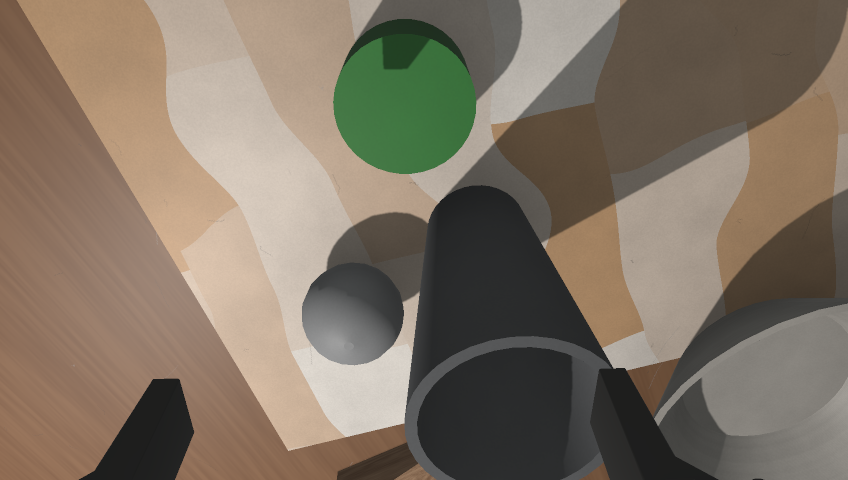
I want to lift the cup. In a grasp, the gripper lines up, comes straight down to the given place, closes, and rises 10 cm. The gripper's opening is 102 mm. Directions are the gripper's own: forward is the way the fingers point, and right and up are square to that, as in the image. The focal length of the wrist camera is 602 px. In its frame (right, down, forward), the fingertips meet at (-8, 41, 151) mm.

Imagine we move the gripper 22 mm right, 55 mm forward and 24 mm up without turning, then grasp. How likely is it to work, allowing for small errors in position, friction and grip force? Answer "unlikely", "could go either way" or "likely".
unlikely

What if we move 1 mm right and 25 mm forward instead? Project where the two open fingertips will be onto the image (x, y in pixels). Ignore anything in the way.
(219, 341) and (573, 333)

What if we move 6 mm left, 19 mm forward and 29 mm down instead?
(207, 432) and (544, 424)

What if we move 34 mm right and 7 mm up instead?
(322, 382) and (736, 372)

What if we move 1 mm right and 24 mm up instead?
(169, 330) and (610, 321)

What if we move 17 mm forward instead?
(207, 360) and (577, 352)

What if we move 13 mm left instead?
(133, 407) and (541, 398)

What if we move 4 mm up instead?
(183, 393) and (596, 383)

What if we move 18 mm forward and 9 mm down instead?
(214, 383) and (572, 375)
